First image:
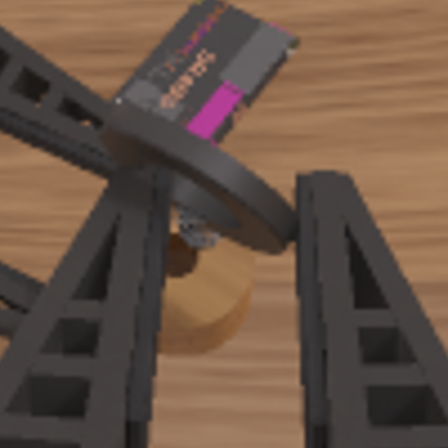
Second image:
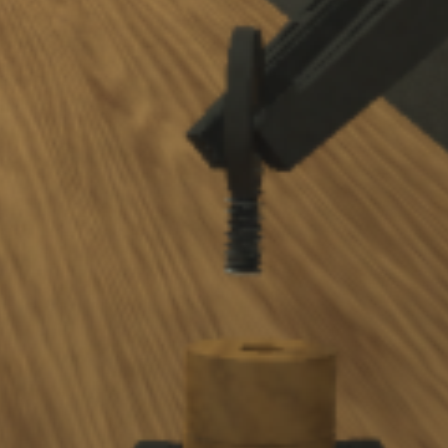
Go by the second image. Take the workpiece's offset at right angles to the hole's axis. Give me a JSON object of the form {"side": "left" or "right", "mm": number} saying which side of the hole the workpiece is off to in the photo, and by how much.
{"side": "left", "mm": 2}
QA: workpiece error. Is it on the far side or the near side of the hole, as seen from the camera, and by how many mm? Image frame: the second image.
Far side, 2 mm
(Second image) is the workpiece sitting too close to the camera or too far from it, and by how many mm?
too far from the camera, 2 mm
